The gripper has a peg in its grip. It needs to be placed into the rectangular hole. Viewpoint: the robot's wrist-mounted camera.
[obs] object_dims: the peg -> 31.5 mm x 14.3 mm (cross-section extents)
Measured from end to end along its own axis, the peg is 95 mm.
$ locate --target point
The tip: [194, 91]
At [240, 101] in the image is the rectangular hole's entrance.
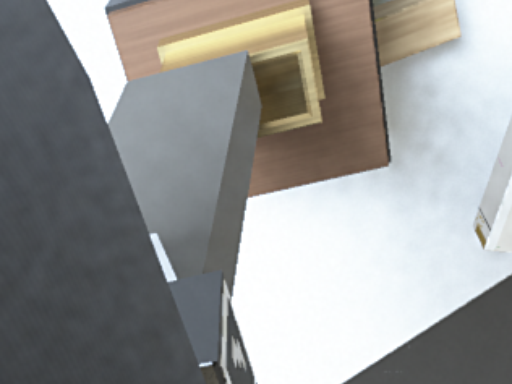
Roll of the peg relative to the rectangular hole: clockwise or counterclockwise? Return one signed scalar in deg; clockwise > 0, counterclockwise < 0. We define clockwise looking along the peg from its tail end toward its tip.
-1.1

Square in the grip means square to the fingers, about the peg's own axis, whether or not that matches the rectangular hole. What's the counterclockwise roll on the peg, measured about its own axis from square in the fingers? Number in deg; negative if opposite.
-0.1

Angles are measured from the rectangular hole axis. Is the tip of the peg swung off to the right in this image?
Yes.

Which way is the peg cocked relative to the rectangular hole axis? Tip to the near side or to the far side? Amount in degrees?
6.7° to the near side

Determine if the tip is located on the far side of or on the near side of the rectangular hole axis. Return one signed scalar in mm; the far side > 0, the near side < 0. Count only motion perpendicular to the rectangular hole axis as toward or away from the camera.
-1.7

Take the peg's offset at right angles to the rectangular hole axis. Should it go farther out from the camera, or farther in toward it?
Farther out from the camera, 1.7 mm.

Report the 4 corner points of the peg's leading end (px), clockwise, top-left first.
[133, 83], [244, 54], [256, 100], [148, 126]

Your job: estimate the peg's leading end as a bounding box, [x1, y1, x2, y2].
[133, 54, 256, 126]

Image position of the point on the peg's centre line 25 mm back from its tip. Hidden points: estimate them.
[180, 139]

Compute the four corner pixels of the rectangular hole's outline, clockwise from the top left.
[172, 88], [297, 55], [308, 114], [188, 143]

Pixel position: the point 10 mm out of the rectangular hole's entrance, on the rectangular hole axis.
[240, 115]

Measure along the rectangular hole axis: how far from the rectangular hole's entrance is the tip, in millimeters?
2.1 mm

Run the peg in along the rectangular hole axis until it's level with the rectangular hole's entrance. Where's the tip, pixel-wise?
[195, 89]

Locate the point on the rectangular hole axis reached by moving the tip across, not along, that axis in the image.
[240, 104]

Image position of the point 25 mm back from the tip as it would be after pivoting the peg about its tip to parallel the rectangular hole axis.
[187, 127]

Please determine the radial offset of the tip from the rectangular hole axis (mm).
12.1
